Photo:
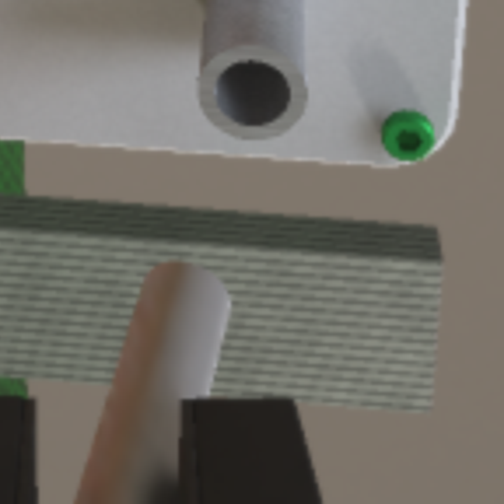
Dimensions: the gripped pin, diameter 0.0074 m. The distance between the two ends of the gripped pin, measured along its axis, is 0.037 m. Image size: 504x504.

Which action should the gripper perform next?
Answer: Tilt the gripped pin's tail end 8.4 deg right and 5.8 deg towards the camera, pivoting on its leading end. Move the gripped pin 5 mm right. Then guide it straight in.
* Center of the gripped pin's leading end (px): x=188, y=287
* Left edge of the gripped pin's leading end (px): x=155, y=280
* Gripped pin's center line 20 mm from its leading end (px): x=129, y=499
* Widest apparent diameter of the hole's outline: 77 px
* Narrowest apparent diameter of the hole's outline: 65 px
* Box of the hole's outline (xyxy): [214, 60, 290, 126]
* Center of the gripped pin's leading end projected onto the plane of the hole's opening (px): x=205, y=89
